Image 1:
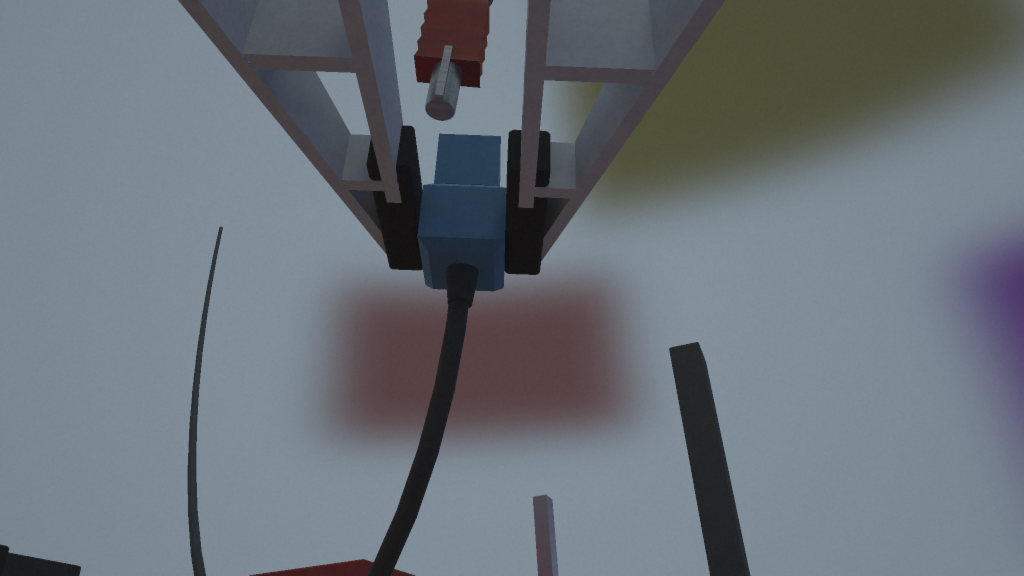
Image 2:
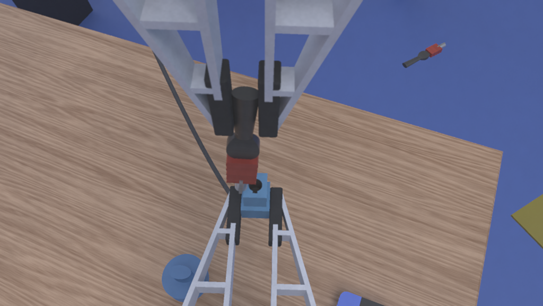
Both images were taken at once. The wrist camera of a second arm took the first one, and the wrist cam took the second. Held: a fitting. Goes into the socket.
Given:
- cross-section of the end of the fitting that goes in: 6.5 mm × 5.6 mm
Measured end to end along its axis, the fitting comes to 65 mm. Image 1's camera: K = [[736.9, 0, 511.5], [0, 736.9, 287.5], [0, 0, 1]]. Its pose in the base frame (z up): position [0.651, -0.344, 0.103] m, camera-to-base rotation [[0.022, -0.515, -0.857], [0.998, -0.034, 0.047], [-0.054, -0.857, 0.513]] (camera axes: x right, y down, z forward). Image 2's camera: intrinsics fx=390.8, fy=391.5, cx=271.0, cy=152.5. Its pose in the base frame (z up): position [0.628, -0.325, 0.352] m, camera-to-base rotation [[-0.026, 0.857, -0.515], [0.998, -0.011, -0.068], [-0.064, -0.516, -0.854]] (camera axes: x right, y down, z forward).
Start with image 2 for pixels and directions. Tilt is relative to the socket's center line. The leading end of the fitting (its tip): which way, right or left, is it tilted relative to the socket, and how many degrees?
Left, 4°

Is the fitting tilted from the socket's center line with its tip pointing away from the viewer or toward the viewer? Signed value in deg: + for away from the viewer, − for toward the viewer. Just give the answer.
0

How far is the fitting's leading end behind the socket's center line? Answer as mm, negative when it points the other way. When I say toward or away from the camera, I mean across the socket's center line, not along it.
-3

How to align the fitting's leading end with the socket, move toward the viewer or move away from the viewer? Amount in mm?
Away, 3 mm
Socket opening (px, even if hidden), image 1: (470, 158)
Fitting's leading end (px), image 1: (439, 110)
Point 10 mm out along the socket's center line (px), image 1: (474, 116)
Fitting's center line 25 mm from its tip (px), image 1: (458, 16)
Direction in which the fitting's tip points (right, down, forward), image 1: [-0.10, 0.86, -0.49]
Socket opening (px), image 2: (255, 185)
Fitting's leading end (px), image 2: (241, 186)
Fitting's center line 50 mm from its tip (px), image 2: (244, 122)
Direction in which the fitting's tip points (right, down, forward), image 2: [-0.09, 0.49, 0.87]
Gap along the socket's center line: 7 mm
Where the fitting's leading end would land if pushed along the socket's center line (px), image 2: (241, 192)
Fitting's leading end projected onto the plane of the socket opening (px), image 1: (436, 141)
